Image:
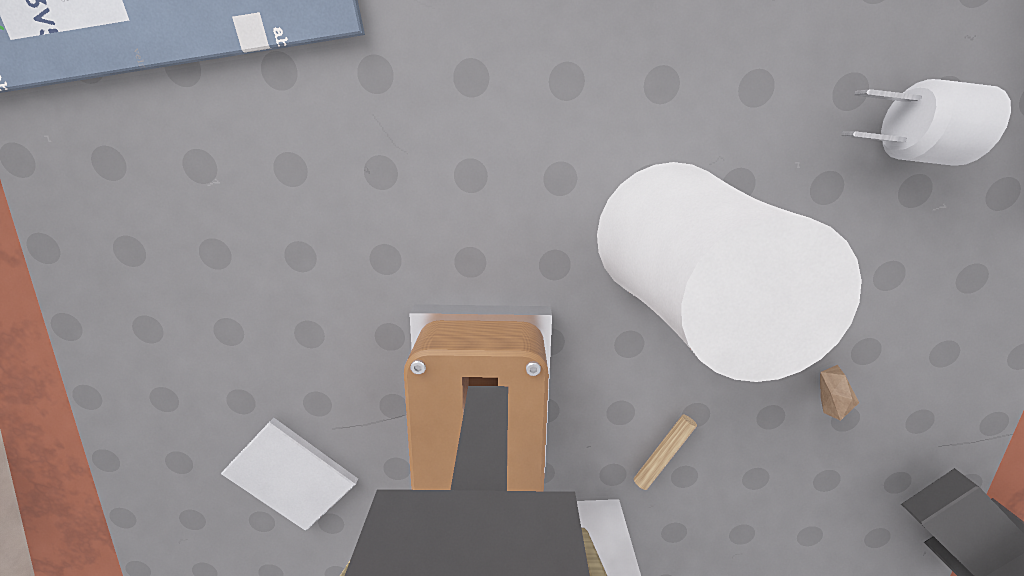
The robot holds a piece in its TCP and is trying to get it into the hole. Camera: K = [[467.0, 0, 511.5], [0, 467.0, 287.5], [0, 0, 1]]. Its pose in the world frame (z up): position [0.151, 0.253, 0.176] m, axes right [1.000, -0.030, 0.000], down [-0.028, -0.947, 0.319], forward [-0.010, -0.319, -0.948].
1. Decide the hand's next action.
Shift the piece 3.0 mm to the left and 11.1 mm further from the camera. Then slide it straight in.

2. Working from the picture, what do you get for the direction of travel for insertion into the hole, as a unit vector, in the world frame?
[0.00, 0.00, -1.00]

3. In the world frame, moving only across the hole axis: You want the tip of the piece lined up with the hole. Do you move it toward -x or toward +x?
-x

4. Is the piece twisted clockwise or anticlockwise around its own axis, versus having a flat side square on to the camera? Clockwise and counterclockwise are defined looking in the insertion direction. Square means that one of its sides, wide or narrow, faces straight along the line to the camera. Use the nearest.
anticlockwise

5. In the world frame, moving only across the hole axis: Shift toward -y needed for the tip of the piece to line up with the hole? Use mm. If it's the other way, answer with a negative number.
10.6

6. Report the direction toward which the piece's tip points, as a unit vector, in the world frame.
[0.00, 0.00, -1.00]

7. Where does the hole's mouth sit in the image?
(480, 411)

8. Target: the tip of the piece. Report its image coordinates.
(488, 424)

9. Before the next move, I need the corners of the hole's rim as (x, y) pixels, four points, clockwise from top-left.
(462, 376), (497, 377), (497, 444), (463, 444)

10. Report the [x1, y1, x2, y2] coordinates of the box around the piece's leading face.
[470, 386, 506, 459]

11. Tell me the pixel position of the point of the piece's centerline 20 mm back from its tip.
(484, 471)

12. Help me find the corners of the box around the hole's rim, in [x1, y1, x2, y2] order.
[462, 376, 497, 444]

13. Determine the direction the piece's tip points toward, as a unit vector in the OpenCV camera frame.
[0.00, -0.32, 0.95]

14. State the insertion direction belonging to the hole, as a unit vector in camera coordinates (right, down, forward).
[0.00, -0.32, 0.95]

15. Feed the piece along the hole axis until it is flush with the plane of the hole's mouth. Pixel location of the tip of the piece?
(491, 384)
